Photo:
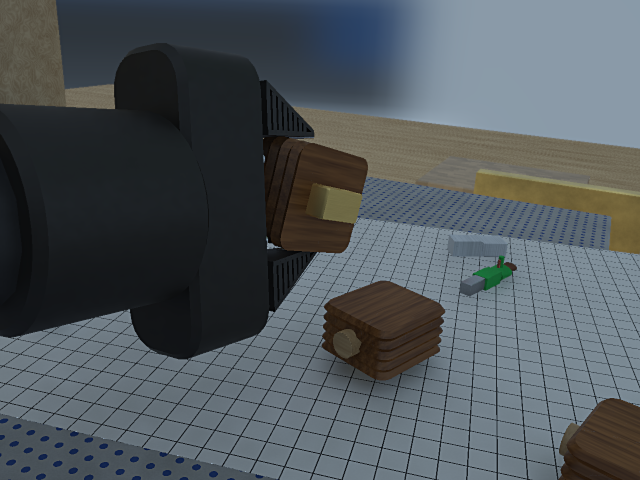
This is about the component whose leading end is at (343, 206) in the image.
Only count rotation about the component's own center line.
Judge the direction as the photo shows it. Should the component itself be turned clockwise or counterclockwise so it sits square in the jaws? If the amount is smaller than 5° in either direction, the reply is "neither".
Counterclockwise
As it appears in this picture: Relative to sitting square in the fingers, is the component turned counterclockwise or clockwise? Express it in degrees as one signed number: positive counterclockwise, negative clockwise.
-11
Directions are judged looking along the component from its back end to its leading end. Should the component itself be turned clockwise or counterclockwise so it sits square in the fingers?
Clockwise
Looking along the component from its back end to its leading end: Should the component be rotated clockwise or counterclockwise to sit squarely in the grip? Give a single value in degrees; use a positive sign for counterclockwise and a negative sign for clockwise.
-11
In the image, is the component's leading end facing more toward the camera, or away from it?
Toward
